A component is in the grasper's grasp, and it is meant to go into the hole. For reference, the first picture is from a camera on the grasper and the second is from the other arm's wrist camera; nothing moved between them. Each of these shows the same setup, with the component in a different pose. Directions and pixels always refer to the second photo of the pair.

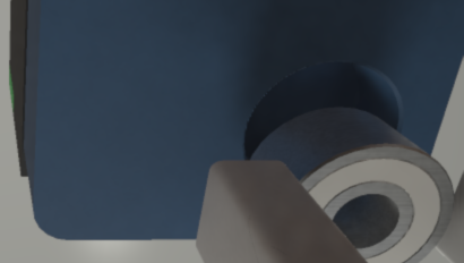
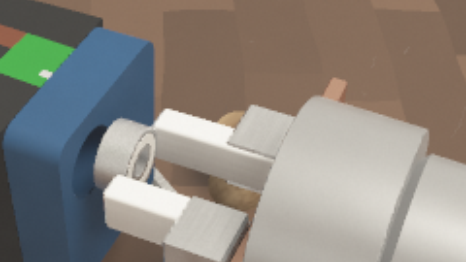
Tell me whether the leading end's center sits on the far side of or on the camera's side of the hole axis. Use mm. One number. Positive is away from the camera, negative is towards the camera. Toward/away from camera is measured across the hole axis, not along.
-1.3
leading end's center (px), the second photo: (111, 153)
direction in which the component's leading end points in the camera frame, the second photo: [-0.90, -0.35, 0.27]

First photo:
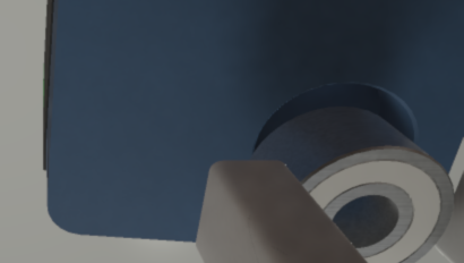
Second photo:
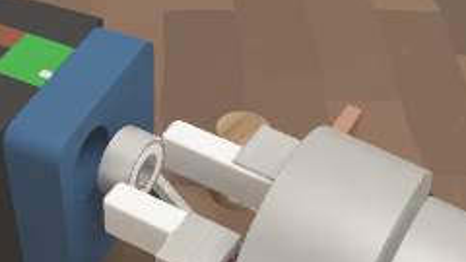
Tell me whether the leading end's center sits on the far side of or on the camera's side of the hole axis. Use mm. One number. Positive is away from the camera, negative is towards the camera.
3.3
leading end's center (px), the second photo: (118, 159)
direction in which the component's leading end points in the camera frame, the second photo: [-0.85, -0.43, 0.32]

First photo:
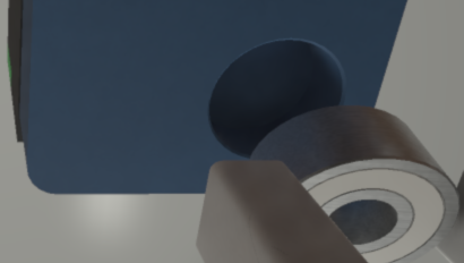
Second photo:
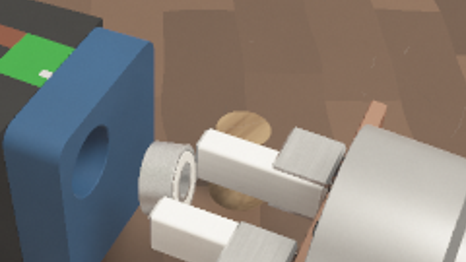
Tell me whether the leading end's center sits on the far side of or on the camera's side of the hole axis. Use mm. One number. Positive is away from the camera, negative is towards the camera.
1.4
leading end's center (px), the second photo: (153, 178)
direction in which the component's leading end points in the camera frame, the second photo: [-0.93, -0.17, 0.33]

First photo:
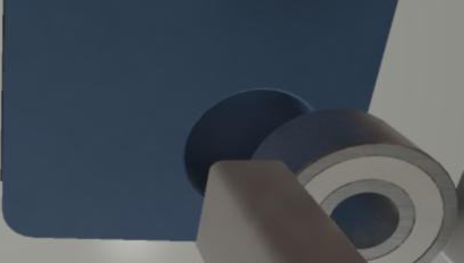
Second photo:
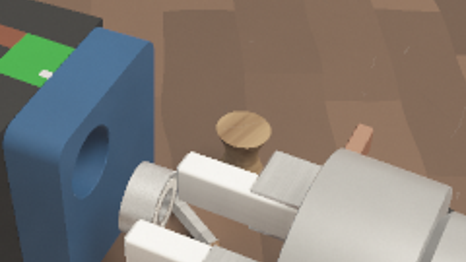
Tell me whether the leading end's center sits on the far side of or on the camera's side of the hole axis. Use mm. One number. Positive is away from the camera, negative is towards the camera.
1.7
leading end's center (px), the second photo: (134, 196)
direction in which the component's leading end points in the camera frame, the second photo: [-0.92, -0.34, 0.20]

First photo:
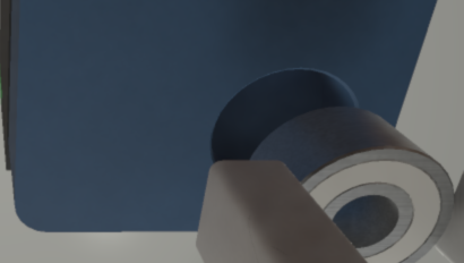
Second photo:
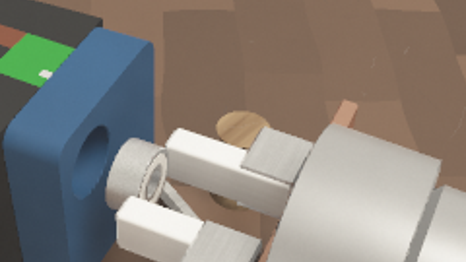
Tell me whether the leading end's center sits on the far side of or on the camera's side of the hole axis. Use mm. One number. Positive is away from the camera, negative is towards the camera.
0.0
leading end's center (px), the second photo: (123, 173)
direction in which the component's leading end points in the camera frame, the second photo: [-0.90, -0.35, 0.27]

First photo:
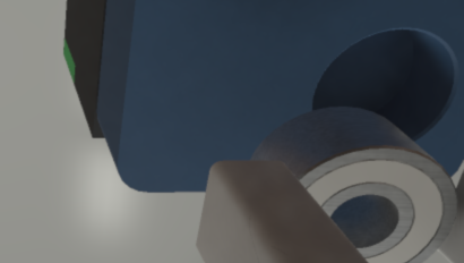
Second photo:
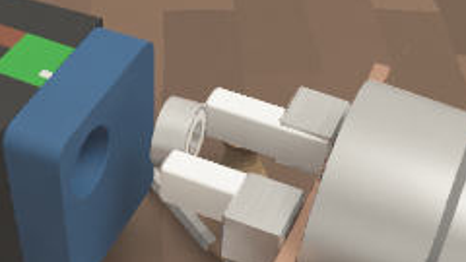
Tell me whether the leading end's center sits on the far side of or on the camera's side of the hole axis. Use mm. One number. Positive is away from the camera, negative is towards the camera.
9.1
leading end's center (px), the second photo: (164, 131)
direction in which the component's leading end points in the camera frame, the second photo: [-0.93, -0.30, 0.22]
